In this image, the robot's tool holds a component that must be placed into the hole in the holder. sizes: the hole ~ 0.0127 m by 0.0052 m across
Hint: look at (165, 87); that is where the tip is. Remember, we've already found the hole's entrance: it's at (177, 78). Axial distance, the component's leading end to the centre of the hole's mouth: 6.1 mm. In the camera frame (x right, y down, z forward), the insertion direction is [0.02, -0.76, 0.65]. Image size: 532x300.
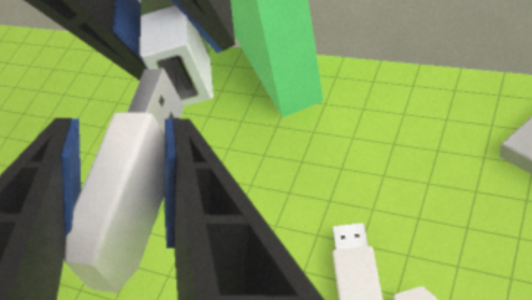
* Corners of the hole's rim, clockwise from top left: (156, 61), (179, 54), (198, 94), (176, 100)
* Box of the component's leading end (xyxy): [144, 67, 185, 106]
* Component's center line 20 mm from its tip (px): (134, 168)
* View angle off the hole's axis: 44°
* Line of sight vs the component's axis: 55°
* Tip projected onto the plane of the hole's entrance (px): (164, 66)
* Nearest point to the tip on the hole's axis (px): (178, 99)
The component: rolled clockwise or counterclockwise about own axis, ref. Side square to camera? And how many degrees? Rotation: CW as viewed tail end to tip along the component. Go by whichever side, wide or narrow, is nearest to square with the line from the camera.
35° counterclockwise
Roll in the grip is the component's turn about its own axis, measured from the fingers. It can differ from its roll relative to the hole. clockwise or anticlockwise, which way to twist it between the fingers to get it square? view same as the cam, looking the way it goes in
clockwise
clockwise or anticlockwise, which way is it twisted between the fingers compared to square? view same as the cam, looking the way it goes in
anticlockwise
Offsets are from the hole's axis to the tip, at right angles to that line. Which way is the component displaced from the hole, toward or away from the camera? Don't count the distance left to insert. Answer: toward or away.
toward
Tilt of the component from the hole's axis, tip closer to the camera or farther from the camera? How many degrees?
8° closer
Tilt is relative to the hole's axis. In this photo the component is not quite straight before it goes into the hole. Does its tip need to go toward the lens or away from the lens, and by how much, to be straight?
Away from the lens, 8°
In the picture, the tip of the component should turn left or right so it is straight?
left
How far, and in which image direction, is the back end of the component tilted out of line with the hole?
18° to the left
